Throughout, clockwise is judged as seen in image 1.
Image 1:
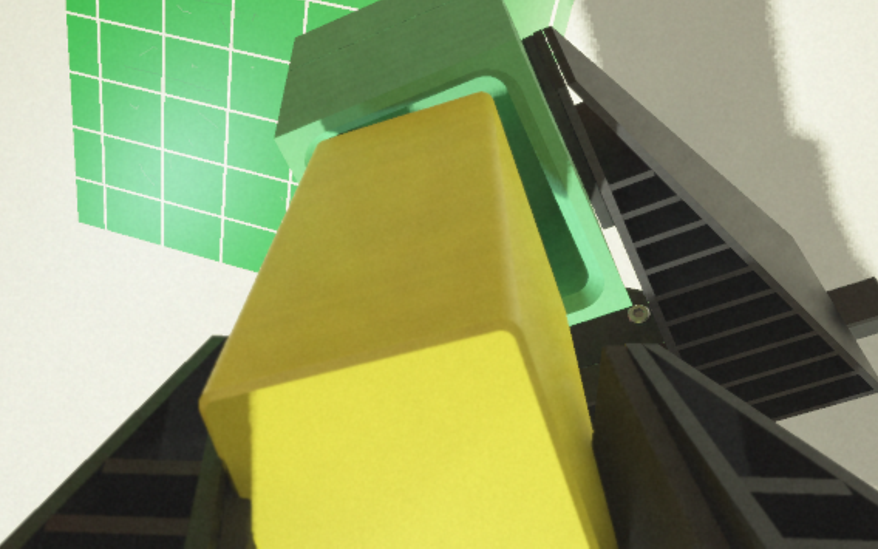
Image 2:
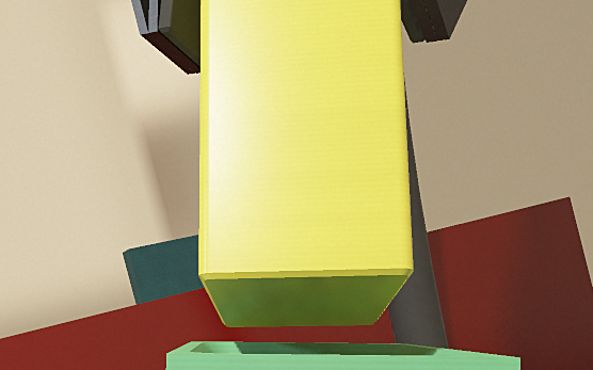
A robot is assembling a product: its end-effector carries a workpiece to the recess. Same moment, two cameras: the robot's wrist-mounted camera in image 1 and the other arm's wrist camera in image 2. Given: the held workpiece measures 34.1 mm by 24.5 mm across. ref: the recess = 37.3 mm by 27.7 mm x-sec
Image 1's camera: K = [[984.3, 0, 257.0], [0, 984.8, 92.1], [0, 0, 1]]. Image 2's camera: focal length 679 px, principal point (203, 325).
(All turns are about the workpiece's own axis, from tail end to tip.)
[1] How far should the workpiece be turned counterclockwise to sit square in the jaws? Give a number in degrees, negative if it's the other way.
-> -21
